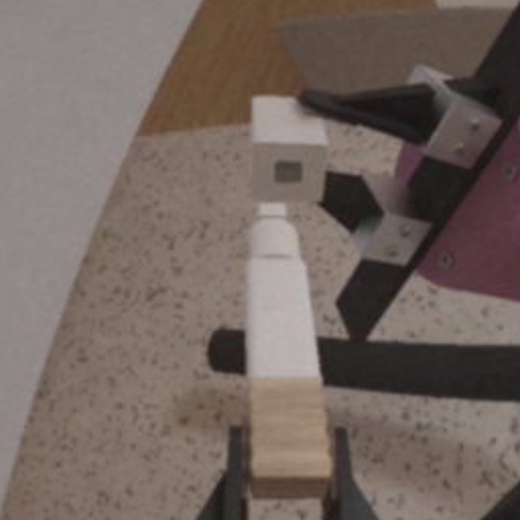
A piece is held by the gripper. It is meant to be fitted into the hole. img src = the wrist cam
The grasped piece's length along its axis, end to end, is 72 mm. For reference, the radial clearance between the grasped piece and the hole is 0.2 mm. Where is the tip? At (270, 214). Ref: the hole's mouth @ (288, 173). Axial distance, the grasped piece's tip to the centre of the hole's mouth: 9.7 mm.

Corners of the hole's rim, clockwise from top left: (274, 161), (303, 162), (301, 184), (273, 184)
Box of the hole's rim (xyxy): [273, 161, 303, 184]
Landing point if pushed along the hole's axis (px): (269, 189)
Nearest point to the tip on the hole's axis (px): (290, 197)
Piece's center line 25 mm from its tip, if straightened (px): (273, 290)

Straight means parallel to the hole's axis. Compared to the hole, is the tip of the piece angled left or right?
Left.

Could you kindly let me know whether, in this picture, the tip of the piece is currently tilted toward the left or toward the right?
The tip is tilted toward the left.

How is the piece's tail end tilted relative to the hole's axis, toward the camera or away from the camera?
Toward

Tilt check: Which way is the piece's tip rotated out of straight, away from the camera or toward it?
The tip is rotated 5.1° away from the camera.

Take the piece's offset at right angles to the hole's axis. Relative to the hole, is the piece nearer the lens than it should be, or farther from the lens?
Farther

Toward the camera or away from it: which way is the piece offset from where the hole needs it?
Away
